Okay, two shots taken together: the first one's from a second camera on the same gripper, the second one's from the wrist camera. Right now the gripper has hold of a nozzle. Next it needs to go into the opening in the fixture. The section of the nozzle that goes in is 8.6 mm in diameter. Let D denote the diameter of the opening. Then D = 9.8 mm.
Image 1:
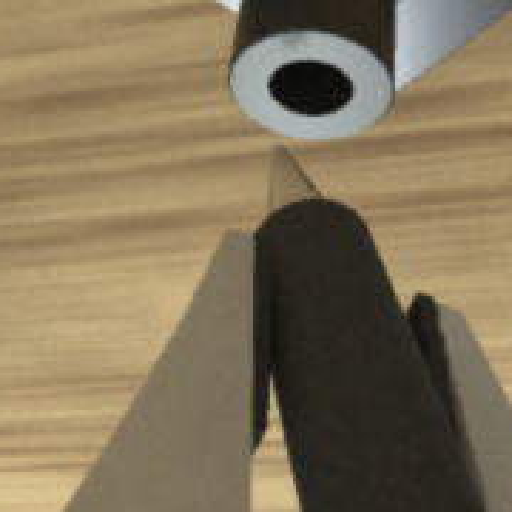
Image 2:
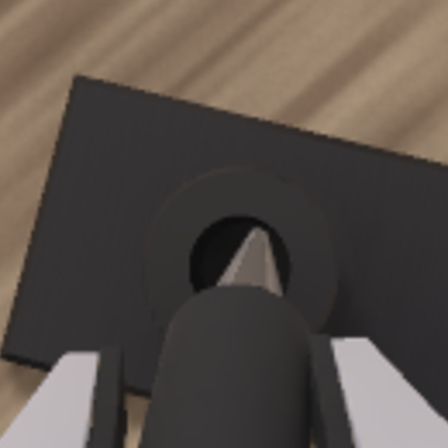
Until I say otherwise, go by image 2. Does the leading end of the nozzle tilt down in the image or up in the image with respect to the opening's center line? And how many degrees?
27° up
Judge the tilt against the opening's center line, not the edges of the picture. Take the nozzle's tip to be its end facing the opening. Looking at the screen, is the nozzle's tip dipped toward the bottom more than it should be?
No
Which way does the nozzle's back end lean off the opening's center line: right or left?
Left
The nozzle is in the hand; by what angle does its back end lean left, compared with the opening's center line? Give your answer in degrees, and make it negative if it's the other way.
3
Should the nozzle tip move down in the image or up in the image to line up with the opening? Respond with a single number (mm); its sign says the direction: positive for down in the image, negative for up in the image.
3
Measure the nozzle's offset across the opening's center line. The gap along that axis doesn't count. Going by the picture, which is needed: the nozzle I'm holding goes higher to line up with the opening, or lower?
lower
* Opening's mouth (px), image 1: (310,88)
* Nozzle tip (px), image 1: (277,151)
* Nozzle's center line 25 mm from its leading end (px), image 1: (319,283)
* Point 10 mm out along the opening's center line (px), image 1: (304,158)
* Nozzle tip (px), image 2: (258,237)
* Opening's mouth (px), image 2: (239,267)
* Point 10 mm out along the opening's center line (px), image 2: (234,266)
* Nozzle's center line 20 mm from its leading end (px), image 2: (240,350)
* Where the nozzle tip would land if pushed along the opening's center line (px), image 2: (261,239)
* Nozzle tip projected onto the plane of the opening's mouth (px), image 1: (284,95)
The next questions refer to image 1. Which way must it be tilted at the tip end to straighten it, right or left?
right
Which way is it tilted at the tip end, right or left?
left
